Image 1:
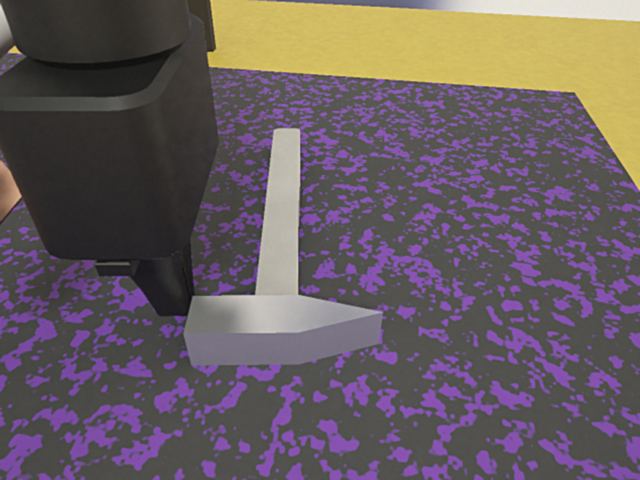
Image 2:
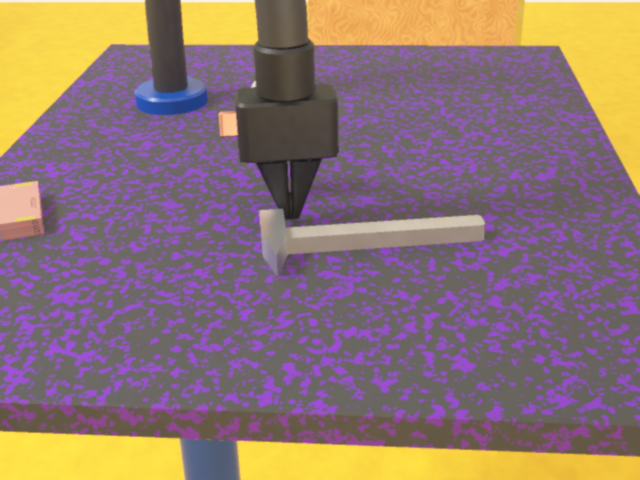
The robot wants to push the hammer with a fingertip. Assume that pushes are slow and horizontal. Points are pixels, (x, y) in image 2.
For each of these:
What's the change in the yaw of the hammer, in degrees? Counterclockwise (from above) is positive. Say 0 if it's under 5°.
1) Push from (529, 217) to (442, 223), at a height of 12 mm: 0
